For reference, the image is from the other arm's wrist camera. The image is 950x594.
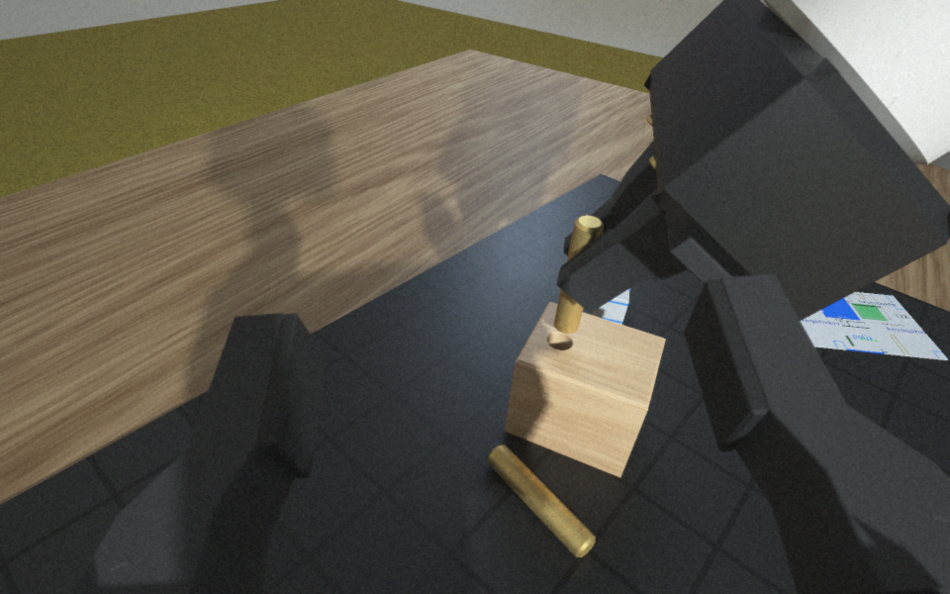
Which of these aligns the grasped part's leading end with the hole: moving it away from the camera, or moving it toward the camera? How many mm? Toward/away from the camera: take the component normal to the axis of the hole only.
3 mm toward

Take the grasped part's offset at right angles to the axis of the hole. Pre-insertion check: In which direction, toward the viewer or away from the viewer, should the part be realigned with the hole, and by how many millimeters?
Toward the viewer, 3 mm

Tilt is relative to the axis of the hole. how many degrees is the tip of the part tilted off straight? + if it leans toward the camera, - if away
-2°

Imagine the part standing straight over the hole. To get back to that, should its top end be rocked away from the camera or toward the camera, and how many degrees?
Away from the camera, 2 degrees.

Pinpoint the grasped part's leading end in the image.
(565, 327)

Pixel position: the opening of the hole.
(559, 341)

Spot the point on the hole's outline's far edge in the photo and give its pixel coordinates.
(561, 333)

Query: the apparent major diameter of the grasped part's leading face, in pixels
19

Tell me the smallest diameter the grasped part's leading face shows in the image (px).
13

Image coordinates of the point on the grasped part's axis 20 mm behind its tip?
(574, 287)

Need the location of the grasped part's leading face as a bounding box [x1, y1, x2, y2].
[556, 320, 575, 333]

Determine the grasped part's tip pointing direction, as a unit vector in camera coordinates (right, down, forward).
[-0.06, 0.76, 0.65]

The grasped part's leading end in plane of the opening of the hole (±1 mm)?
No

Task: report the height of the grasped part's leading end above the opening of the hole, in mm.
5

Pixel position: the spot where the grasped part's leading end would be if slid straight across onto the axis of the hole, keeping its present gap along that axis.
(561, 331)

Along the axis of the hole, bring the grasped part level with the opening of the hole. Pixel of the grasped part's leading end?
(563, 336)

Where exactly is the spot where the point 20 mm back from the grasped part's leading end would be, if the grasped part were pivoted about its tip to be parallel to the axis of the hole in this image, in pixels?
(574, 286)

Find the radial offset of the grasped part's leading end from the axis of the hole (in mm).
3

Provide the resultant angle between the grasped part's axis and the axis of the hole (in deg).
2
